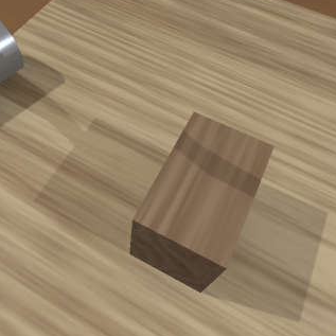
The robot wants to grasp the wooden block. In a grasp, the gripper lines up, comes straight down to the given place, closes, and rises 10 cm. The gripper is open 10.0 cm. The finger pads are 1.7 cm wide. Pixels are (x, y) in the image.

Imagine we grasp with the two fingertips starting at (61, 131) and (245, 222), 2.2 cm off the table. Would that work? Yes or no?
Yes
